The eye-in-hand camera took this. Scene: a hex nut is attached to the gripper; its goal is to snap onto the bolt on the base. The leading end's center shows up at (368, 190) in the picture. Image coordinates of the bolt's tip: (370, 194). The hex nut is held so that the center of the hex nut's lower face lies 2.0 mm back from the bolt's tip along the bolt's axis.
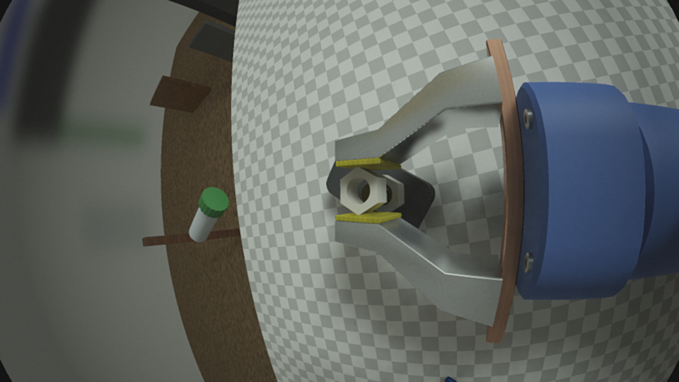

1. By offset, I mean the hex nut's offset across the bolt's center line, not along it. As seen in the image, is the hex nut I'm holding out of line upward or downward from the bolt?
upward
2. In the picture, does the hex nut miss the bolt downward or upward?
It misses upward in the picture.
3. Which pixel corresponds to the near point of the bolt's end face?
(380, 194)
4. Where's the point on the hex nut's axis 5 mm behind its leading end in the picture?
(362, 190)
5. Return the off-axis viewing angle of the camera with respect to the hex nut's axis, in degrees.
27.5°
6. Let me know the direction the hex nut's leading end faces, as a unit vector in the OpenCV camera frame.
[0.57, 0.01, 0.82]
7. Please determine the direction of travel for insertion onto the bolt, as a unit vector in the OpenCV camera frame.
[0.57, 0.01, 0.82]
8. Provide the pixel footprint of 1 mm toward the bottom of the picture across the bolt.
2.4
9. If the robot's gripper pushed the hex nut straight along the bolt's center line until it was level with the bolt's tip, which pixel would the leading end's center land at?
(370, 191)
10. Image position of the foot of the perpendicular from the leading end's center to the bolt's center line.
(368, 194)
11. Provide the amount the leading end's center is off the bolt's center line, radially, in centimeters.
0.14 cm
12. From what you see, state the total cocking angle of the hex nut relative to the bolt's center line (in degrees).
0.0°
